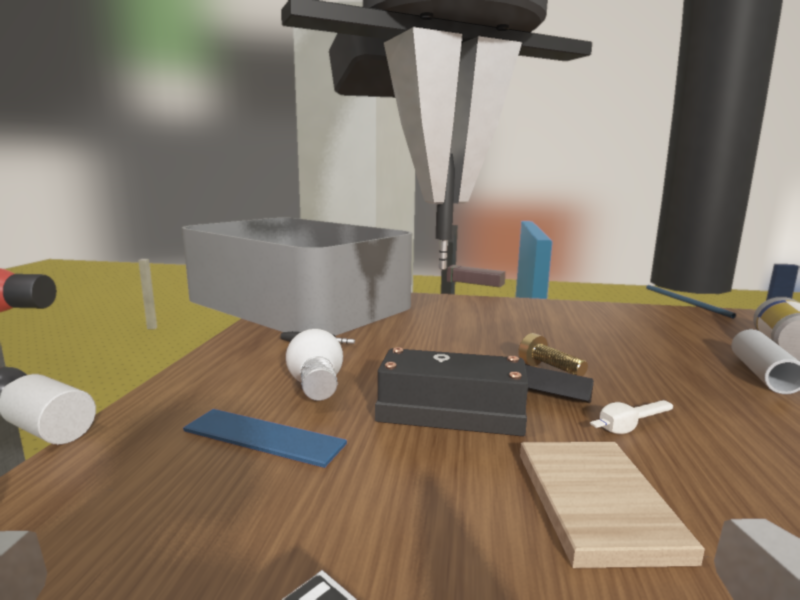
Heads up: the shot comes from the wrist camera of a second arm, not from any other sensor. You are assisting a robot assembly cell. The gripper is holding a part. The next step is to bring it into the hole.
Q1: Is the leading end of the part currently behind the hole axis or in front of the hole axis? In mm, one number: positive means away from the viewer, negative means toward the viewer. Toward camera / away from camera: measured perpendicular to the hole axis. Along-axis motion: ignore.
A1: -2.7
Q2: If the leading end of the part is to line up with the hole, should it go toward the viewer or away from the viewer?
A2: away
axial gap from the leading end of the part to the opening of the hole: 44.2 mm
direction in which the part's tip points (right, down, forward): [-0.02, 0.96, 0.27]
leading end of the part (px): [442, 269]
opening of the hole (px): [441, 357]
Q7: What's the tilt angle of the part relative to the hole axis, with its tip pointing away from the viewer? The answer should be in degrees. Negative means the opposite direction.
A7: 0
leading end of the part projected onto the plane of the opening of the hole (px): [439, 359]
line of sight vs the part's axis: 78°
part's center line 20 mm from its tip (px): [444, 225]
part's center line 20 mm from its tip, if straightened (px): [444, 225]
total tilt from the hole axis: 0°
